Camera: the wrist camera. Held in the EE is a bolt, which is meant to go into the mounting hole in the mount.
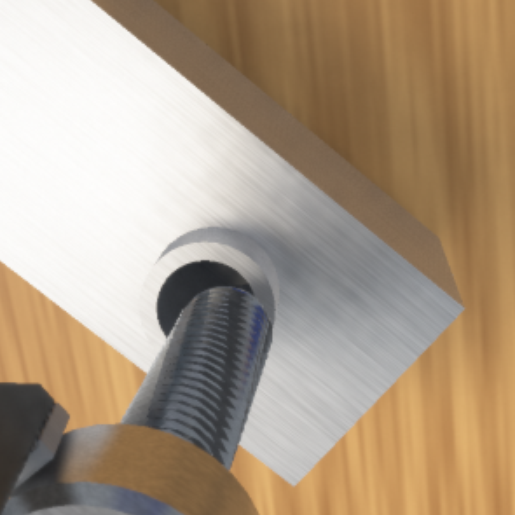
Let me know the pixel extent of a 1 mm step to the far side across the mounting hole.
5.7
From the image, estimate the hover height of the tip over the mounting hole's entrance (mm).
1.7
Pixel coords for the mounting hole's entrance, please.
(206, 310)
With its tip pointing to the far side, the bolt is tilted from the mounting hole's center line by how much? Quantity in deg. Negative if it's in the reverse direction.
-4
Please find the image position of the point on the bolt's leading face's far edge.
(212, 366)
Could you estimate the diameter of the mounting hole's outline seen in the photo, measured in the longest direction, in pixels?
101
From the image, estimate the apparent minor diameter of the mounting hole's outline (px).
97
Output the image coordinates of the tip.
(226, 329)
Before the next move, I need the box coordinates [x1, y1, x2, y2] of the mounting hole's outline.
[156, 260, 257, 358]
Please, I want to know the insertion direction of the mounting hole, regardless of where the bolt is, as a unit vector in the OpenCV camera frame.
[0.16, -0.41, 0.90]
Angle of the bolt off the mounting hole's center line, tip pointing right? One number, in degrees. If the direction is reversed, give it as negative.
2
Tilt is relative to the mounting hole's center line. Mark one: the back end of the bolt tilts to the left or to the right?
left
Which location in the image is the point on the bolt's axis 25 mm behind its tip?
(199, 390)
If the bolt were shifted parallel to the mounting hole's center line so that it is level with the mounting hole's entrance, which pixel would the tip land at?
(227, 326)
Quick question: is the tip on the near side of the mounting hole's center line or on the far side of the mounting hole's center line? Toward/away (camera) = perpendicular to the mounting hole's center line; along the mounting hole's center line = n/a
far side
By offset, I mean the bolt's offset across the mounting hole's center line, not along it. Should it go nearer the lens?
Yes
